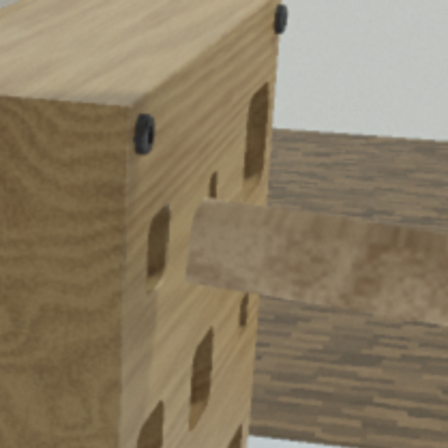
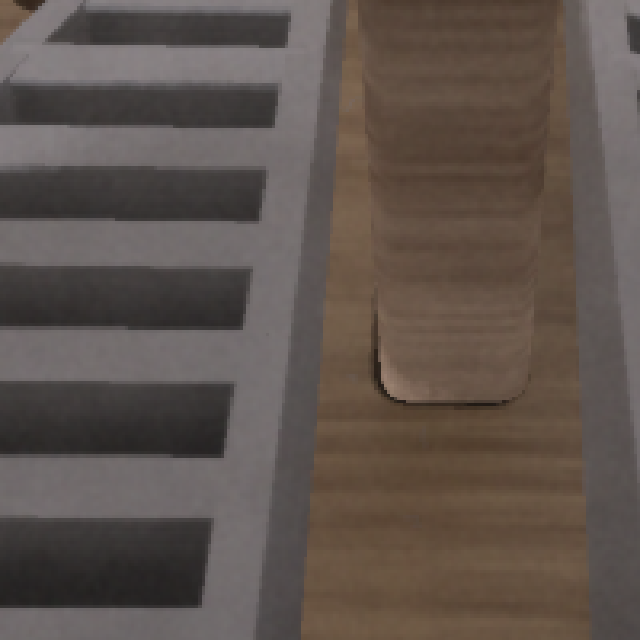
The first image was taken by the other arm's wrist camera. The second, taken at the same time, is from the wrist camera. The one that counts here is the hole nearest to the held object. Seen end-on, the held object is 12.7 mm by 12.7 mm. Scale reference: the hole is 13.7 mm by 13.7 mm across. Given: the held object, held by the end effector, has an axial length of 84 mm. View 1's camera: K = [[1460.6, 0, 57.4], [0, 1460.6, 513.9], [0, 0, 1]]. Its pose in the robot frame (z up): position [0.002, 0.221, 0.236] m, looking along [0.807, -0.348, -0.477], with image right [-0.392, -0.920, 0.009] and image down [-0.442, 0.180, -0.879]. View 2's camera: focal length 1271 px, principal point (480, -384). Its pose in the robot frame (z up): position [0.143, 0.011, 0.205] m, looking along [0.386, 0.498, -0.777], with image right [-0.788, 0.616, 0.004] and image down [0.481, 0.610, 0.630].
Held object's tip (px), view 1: (195, 239)
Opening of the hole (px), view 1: (158, 251)
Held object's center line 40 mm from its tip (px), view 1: (429, 277)
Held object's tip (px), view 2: (455, 323)
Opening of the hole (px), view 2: (450, 321)
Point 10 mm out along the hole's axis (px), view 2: (456, 272)
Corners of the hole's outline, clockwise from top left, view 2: (380, 244), (522, 248), (526, 405), (372, 401)
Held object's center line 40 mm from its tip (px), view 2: (457, 38)
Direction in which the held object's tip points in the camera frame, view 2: [-0.02, 0.82, 0.58]
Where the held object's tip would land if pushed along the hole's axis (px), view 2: (451, 353)
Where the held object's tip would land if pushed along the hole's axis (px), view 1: (158, 235)
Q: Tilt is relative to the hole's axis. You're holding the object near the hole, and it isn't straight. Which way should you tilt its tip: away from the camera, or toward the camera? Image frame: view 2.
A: away
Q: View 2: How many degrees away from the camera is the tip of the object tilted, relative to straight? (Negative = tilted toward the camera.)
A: -3°
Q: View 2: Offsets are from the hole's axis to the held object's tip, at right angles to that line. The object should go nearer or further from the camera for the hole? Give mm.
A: Further, 2.8 mm.
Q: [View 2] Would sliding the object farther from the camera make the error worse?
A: No
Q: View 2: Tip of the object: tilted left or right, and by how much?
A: Right by 4°
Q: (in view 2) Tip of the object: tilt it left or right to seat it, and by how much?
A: Left by 4°
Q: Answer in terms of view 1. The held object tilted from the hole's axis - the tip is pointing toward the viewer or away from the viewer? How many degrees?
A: Toward, 4°
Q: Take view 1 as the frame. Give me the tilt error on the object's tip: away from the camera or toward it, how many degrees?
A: Toward the camera, 4°
